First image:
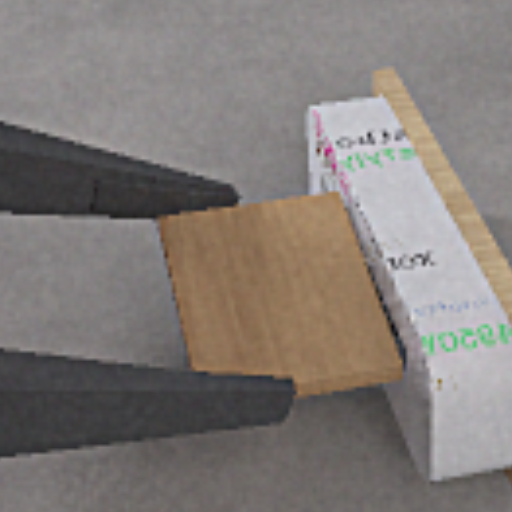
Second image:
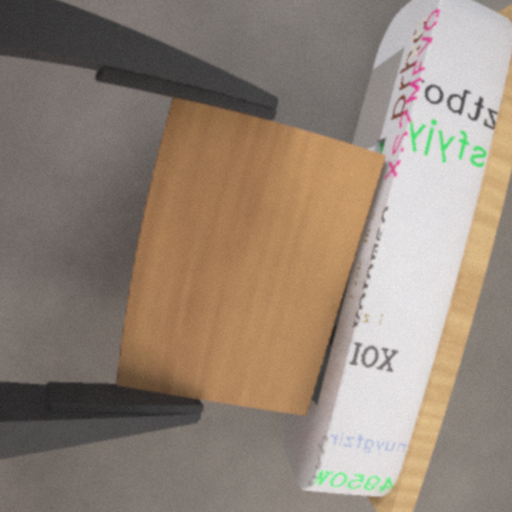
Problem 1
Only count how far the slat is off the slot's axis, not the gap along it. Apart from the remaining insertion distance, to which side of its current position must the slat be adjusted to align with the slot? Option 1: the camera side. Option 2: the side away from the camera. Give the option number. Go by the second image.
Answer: 2

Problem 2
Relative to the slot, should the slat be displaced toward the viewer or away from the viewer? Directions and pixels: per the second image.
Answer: Away from the viewer

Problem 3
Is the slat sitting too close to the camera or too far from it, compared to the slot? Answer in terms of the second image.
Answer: Too close

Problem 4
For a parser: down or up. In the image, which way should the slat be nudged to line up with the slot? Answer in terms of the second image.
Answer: up
